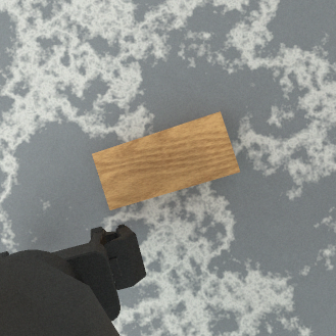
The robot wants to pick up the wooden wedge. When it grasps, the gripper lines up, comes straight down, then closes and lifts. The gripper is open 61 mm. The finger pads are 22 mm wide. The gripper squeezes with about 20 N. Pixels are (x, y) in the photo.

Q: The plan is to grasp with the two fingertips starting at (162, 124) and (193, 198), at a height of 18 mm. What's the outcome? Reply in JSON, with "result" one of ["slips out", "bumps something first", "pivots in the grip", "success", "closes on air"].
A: {"result": "success"}
